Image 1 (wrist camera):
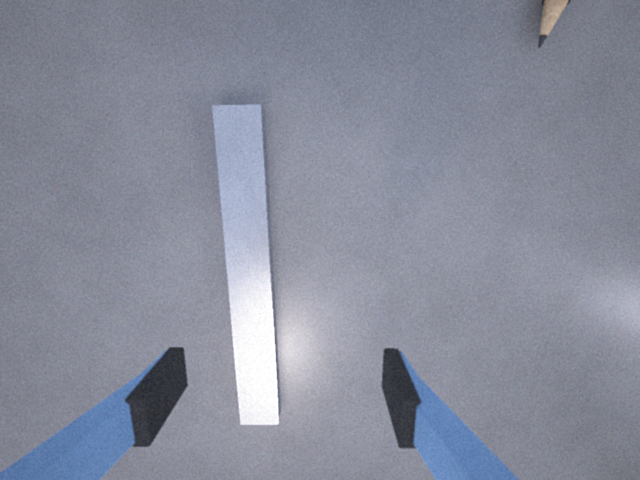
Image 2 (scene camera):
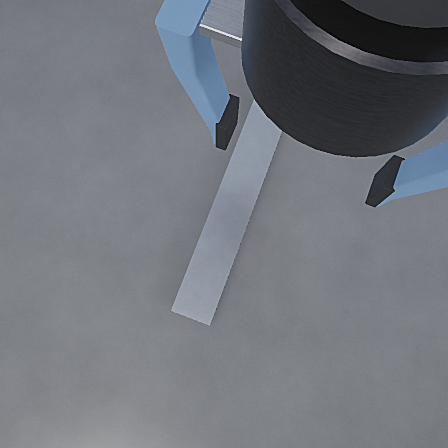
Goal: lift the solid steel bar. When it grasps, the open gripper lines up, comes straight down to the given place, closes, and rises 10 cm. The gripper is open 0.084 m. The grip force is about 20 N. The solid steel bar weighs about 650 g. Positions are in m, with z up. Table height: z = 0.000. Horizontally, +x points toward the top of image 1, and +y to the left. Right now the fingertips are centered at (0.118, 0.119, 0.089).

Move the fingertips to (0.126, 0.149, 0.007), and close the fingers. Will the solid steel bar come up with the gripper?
Yes

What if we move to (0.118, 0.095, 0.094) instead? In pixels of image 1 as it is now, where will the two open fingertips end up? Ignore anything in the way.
(238, 374) and (442, 375)

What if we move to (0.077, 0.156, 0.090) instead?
(110, 448) and (295, 450)
